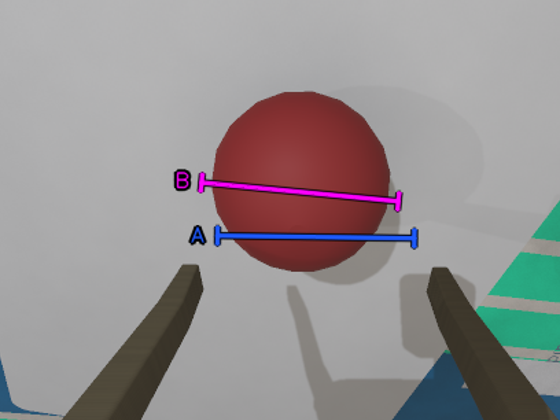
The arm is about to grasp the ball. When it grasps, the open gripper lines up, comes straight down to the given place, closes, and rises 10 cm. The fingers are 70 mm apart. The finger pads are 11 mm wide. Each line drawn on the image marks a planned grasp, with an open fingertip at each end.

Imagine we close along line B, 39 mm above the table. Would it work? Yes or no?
Yes
